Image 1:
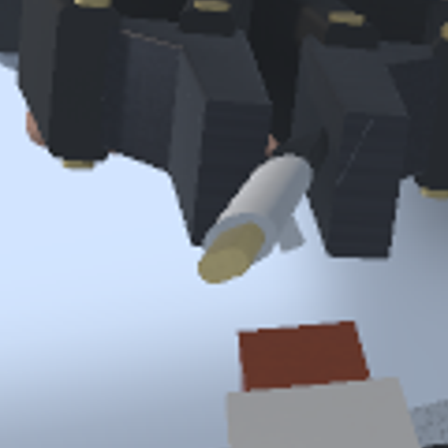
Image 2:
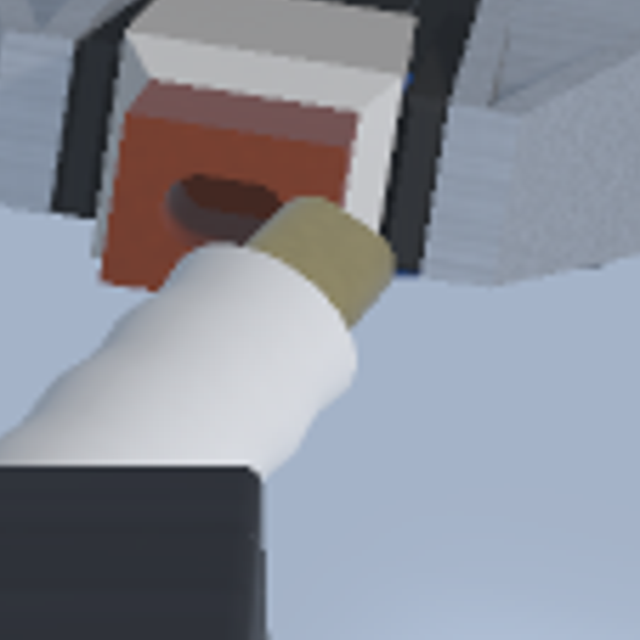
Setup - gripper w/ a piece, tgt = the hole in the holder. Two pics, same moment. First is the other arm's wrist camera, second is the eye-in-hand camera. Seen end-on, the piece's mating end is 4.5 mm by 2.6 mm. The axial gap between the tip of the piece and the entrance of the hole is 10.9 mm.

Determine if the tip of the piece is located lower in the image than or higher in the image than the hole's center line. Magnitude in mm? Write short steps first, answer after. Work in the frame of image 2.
Tip at [338, 244], hole at [223, 215]
Gap along the axis ≈ 10.9 mm
Pushed straight in, it lands at [355, 178]
Its miss has a component of 36.1 px toward the top of the picture
Scale that way ≈ 25.53 px/mm
Offset = 36.1 / 25.53 = 1.4 mm
Answer: higher, 1.4 mm
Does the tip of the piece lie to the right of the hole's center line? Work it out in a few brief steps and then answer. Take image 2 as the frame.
Tip at [338, 244], hole at [223, 215]
Gap along the axis ≈ 10.9 mm
Pushed straight in, it lands at [355, 178]
Its miss has a component of 132.1 px to the right
Scale that way ≈ 26.28 px/mm
Offset = 132.1 / 26.28 = 5.0 mm
Answer: yes
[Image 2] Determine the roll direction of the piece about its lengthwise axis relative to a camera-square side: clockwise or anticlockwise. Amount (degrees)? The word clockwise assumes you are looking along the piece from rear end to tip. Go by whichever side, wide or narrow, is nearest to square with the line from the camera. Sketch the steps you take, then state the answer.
Across its tip, its midline runs from [285, 207] to [391, 281]
Square to the camera, that would run from [290, 200] to [386, 288]
So it's rolled about 9° anticlockwise
Answer: anticlockwise, 9°
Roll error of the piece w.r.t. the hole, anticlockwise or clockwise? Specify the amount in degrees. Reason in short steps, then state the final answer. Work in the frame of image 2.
Across its tip, its midline runs from [285, 207] to [391, 281]
Matched to the hole, that would run from [277, 228] to [399, 260]
So it's rolled about 23° clockwise
Answer: clockwise, 23°
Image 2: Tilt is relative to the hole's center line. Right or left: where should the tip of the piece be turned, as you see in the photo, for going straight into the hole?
left
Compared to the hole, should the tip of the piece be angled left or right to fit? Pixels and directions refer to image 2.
Left.
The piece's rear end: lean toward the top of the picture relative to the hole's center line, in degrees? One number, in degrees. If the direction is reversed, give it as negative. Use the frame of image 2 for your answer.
-10
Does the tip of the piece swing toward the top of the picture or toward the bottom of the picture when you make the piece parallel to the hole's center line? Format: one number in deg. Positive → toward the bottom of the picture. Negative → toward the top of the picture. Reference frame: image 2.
10
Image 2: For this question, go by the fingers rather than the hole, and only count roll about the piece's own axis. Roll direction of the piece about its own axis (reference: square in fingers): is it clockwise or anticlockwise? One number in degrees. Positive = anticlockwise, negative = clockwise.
-31
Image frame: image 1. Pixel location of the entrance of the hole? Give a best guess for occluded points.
[297, 362]
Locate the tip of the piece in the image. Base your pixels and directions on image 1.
[222, 266]
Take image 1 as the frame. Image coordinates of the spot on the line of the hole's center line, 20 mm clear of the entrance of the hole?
[271, 228]
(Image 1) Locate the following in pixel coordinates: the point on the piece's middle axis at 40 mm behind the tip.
[303, 146]
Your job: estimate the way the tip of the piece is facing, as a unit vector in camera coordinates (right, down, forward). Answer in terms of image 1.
[-0.19, 0.08, -0.98]
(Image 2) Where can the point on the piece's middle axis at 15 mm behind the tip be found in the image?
[152, 444]
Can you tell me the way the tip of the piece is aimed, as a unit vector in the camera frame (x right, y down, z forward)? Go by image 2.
[0.28, -0.28, 0.92]
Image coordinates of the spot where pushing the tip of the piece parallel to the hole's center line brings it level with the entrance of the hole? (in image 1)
[232, 344]
